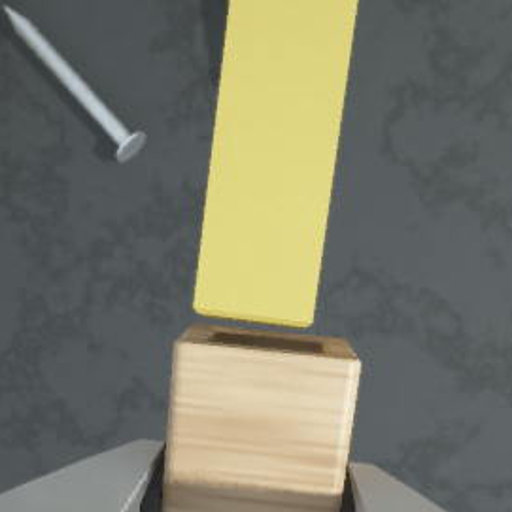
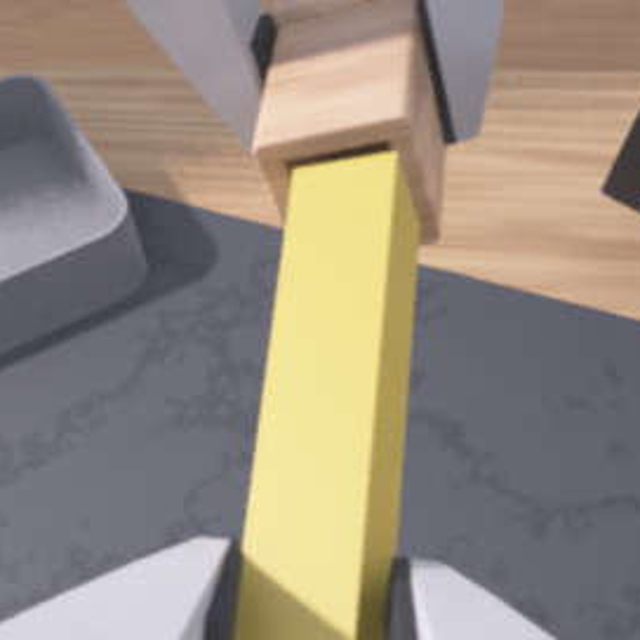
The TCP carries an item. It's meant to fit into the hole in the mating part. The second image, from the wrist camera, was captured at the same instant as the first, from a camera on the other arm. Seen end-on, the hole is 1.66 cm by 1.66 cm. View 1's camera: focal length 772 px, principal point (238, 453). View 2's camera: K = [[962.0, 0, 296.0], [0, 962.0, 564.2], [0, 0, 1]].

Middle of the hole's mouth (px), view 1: (268, 340)
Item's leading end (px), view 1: (253, 322)
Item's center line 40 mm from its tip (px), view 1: (291, 26)
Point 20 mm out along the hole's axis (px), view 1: (284, 197)
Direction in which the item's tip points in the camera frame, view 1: [-0.13, 0.98, 0.14]
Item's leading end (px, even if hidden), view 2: (359, 194)
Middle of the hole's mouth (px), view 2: (349, 197)
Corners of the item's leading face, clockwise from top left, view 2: (299, 168), (393, 152), (415, 219), (328, 232)
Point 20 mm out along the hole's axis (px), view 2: (336, 289)
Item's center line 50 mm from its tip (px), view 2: (329, 483)
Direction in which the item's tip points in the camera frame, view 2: [0.10, -0.93, 0.35]
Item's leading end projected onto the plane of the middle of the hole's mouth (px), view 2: (360, 183)
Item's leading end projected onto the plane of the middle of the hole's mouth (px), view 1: (251, 340)
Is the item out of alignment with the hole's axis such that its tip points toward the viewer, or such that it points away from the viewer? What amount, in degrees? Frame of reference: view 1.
Toward, 7°
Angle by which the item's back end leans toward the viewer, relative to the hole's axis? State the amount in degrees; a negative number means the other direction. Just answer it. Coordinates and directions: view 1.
-7
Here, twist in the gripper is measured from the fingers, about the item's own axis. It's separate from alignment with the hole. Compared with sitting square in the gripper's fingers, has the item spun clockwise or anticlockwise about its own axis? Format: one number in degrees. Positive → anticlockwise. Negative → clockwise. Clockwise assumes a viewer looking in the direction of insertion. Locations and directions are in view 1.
20
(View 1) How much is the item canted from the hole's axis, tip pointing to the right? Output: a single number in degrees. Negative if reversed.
-1
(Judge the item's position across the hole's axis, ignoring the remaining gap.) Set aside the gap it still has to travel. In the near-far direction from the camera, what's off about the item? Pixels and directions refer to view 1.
It's too near the camera.
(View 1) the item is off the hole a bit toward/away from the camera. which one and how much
toward, 2.2 mm
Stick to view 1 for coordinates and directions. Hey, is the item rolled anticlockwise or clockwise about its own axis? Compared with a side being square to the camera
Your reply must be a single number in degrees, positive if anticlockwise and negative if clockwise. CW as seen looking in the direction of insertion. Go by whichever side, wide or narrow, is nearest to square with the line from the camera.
-1
